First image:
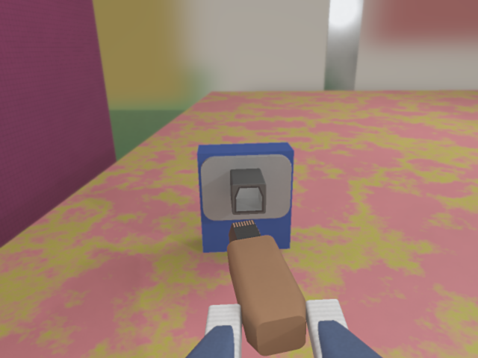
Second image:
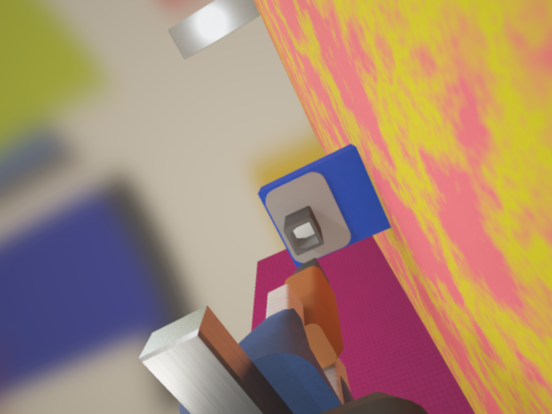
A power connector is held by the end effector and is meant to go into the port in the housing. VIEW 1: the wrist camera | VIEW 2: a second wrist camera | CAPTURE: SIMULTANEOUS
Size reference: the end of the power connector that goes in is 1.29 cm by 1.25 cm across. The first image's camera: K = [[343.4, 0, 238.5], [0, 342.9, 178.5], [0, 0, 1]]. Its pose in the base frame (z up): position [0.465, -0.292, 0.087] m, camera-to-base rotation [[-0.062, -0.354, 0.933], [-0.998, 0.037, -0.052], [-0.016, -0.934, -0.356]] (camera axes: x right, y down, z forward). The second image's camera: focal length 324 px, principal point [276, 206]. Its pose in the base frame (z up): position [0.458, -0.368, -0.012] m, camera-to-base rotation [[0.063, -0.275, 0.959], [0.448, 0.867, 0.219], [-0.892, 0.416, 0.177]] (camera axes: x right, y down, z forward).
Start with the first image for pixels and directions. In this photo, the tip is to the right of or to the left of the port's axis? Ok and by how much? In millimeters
5.4 mm left
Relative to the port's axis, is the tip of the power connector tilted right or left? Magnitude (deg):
6° left
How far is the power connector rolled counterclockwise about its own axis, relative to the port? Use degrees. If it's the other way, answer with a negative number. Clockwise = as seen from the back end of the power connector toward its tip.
4
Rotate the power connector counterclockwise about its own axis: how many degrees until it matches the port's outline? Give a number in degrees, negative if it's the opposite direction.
-4
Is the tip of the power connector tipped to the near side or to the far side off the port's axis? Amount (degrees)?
1° to the near side
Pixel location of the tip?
[243, 233]
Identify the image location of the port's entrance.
[249, 199]
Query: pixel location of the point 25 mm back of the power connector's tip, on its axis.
[256, 268]
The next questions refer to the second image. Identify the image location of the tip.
[310, 275]
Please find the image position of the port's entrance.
[303, 237]
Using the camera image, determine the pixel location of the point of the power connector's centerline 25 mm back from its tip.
[310, 299]
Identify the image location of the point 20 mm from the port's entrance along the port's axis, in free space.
[304, 251]
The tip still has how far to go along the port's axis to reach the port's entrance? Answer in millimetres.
35.2 mm
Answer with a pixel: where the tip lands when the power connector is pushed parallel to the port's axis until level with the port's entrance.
[307, 245]
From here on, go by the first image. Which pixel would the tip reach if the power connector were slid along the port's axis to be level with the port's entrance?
[238, 199]
